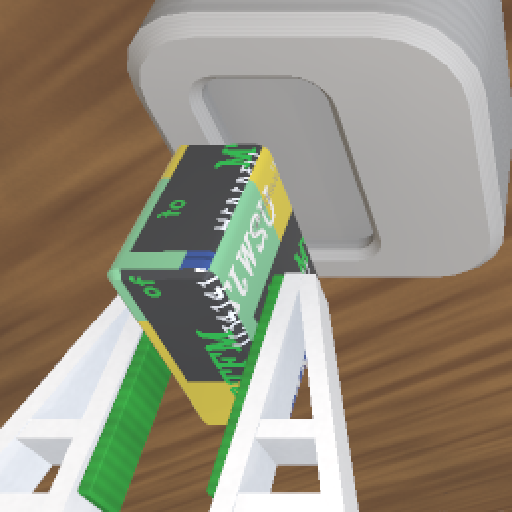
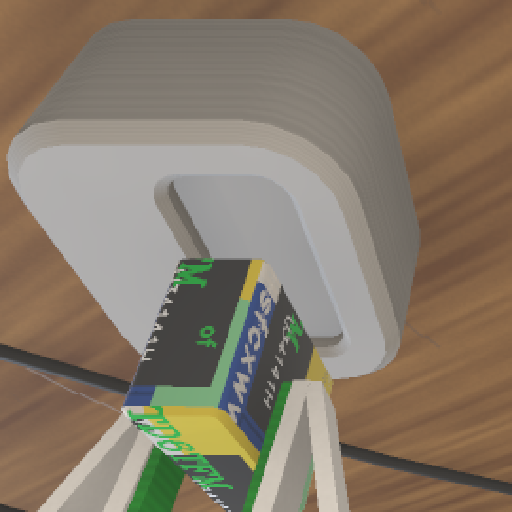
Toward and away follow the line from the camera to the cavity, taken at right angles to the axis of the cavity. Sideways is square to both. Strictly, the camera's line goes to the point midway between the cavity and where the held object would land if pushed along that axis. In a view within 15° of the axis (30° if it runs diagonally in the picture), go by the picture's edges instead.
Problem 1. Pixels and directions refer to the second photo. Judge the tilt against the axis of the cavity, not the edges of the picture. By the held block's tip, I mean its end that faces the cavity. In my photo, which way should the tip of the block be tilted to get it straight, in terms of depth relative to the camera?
Away from the camera
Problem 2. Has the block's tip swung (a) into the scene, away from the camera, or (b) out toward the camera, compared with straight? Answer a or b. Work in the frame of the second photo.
b
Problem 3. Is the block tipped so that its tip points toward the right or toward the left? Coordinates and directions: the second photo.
Its tip points toward the left.
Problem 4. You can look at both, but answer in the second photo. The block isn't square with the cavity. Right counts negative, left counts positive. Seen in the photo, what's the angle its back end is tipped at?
-2°
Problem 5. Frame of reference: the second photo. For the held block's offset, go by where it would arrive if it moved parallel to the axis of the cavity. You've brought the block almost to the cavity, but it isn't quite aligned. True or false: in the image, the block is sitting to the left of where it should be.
False
